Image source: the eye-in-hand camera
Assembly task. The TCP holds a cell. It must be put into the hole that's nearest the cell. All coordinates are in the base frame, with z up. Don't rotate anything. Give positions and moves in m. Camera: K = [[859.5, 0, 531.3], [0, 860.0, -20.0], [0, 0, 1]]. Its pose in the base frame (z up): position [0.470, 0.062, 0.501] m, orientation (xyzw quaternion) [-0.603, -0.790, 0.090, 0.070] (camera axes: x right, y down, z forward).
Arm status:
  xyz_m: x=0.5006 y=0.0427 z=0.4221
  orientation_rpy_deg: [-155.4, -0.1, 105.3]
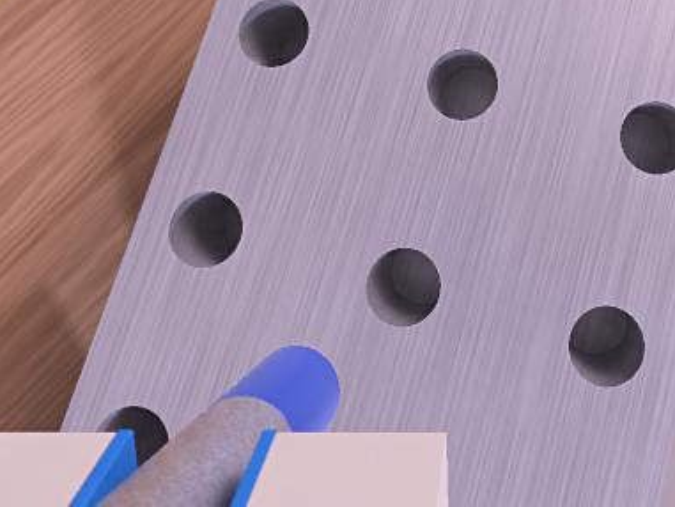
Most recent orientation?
[-155.4, -0.1, 105.3]
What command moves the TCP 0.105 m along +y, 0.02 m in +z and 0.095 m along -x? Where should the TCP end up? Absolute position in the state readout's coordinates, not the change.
x=0.4056 y=0.1477 z=0.4421
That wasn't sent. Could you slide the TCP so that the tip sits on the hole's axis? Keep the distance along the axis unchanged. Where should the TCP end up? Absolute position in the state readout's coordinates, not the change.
x=0.4937 y=0.0459 z=0.4221
